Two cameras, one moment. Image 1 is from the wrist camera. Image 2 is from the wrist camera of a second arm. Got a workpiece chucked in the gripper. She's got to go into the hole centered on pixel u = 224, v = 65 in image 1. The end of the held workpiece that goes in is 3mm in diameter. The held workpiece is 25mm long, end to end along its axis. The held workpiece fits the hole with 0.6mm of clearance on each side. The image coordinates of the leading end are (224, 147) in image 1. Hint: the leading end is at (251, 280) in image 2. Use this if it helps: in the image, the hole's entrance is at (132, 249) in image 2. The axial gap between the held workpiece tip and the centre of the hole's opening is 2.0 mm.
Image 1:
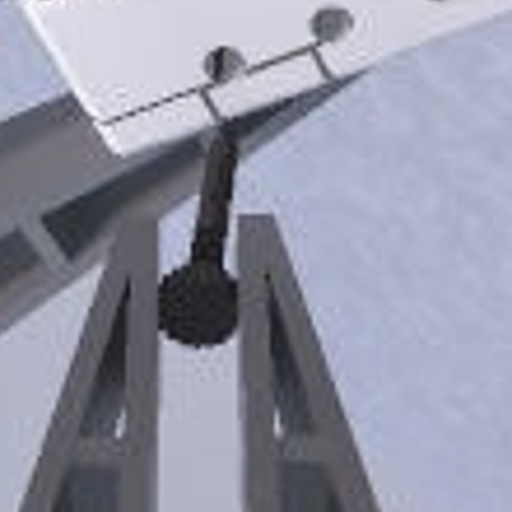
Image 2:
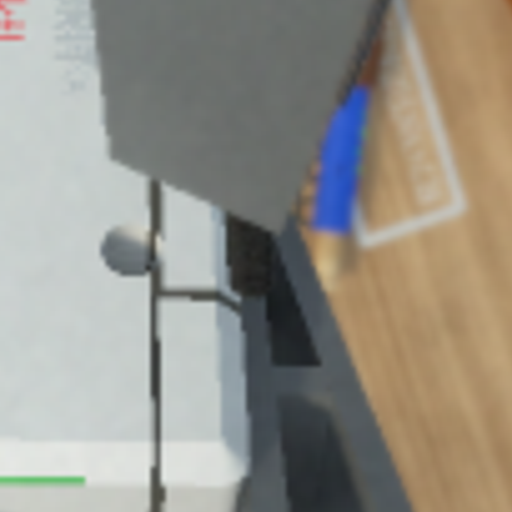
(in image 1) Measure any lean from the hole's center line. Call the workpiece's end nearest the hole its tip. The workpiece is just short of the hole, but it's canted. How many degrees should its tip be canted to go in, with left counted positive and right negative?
+3.9°
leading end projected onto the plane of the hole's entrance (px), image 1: (224, 134)
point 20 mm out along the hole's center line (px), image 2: (145, 43)
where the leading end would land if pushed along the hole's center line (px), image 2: (248, 298)
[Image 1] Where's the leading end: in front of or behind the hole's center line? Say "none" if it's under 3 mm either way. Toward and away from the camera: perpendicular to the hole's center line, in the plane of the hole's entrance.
behind
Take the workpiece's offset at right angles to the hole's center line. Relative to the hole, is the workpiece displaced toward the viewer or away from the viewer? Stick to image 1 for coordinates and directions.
Away from the viewer
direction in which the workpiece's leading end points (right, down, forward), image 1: [0.06, -0.49, 0.87]
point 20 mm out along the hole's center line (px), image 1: (220, 201)
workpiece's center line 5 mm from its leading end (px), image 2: (249, 234)
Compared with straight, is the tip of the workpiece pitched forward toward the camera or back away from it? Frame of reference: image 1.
The tip is pitched back away from the camera.
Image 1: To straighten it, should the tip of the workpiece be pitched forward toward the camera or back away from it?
The tip should be pitched forward toward the camera.
